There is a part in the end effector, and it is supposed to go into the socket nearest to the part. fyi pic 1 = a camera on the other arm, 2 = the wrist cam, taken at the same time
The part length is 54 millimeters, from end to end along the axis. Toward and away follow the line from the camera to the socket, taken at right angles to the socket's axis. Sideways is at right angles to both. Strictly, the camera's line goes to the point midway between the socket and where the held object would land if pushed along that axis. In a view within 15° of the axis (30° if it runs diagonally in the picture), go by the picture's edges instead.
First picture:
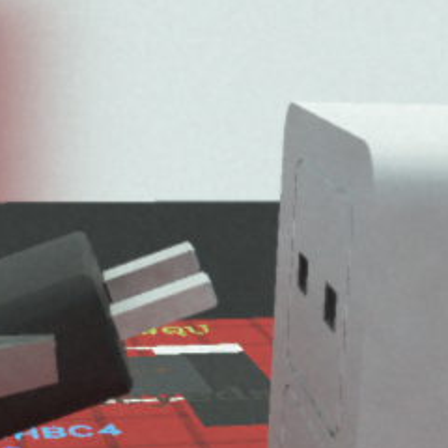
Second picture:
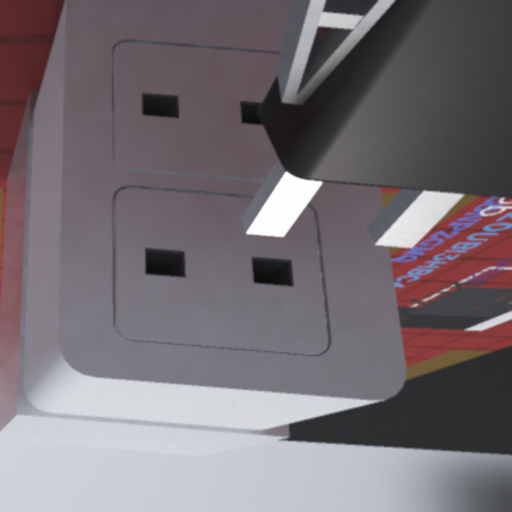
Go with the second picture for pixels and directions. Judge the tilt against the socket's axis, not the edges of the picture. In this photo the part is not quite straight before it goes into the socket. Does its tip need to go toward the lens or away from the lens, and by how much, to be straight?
Away from the lens, 14°

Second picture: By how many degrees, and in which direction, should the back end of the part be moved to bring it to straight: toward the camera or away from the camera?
14°, toward the camera

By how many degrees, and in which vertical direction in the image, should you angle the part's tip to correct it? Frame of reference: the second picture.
16° up

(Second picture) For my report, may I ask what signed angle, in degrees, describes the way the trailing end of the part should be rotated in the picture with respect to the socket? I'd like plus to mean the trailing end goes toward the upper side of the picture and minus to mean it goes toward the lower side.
-16°

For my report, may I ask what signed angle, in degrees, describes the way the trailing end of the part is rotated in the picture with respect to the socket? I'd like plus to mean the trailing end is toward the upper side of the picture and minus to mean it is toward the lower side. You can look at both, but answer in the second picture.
+16°

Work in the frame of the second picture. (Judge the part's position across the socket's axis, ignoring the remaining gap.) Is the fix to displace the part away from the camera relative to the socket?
No

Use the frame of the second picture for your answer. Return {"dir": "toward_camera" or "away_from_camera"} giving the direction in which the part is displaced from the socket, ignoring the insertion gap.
{"dir": "away_from_camera"}

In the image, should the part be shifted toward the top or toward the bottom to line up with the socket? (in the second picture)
Toward the top
